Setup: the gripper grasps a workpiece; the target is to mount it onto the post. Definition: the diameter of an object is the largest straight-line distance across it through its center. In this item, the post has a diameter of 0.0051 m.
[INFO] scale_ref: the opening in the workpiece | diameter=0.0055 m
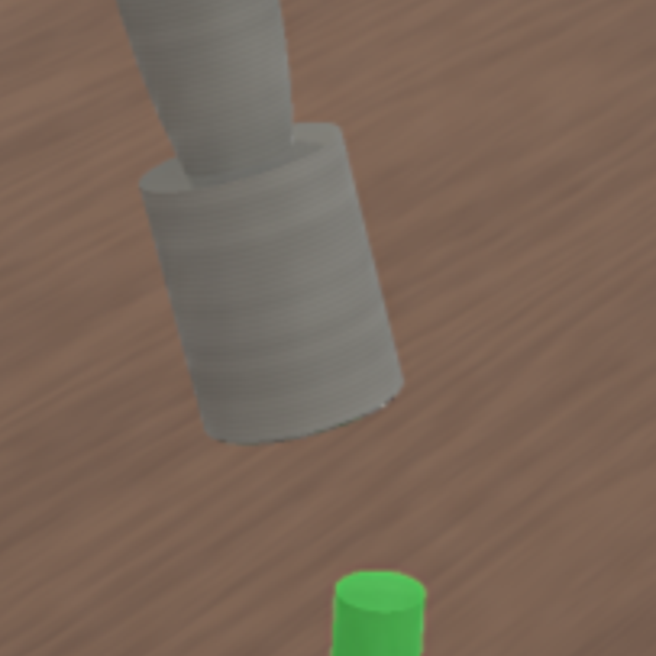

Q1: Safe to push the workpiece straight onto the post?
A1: No. Tilt the workpiece's back end 17° right and 7° closer to the camera, pivoting on its leading end. Move the workpiece 5.0 mm right and 6.0 mm closer to the camera. Then slide it straight on.
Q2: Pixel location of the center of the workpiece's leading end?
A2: (304,409)
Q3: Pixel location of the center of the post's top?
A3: (380,591)
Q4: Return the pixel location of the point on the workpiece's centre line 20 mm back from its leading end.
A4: (221,88)
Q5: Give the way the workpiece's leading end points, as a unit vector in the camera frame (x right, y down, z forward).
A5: [0.30, 0.91, 0.28]
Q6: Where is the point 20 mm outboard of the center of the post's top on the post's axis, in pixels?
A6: (401,275)
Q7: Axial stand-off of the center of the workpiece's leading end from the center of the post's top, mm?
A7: 8.8 mm
